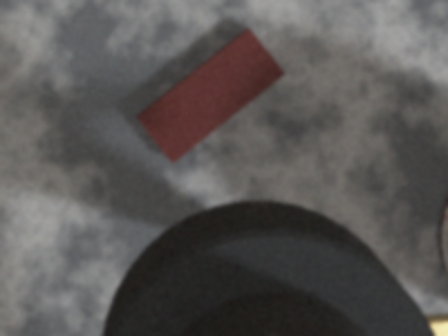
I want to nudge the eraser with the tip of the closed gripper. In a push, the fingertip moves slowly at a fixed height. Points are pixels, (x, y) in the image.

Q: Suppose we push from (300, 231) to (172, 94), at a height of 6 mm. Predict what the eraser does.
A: It slides, and turns clockwise by about 45° (seen from above).
